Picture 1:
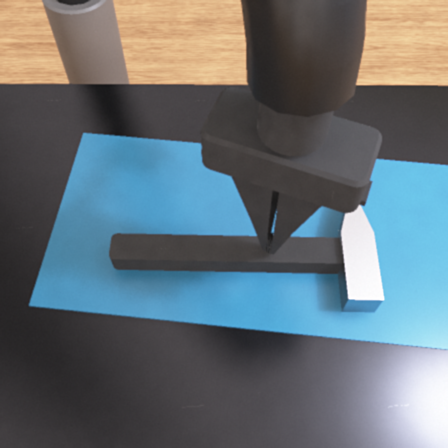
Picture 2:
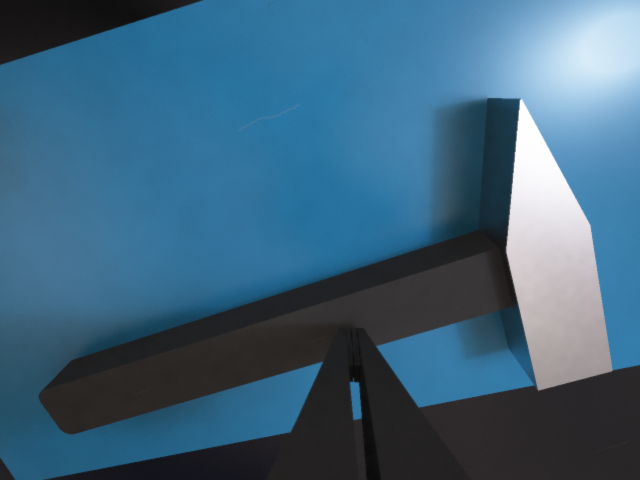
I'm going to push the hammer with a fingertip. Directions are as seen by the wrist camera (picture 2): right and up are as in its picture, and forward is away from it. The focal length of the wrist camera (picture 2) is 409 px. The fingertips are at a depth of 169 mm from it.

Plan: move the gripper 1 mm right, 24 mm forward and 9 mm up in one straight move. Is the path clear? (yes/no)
no

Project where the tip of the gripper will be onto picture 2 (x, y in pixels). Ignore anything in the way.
[347, 304]

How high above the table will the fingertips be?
0 mm
